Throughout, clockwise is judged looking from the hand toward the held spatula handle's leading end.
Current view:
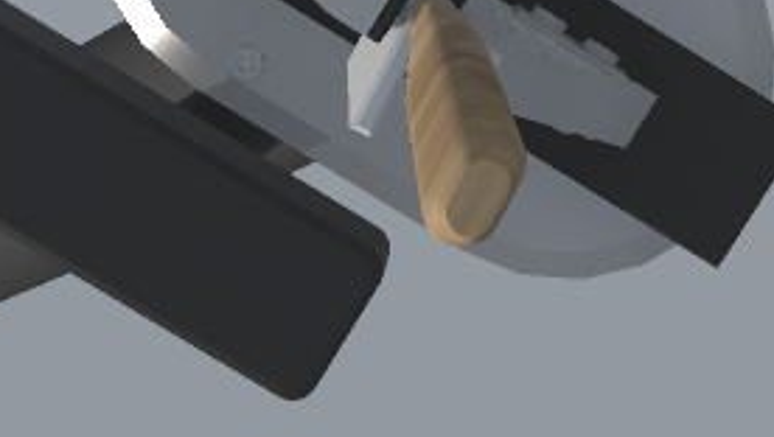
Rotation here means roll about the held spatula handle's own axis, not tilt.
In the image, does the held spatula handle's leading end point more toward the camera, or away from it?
Toward

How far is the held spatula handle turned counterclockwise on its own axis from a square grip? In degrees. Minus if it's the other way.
-3
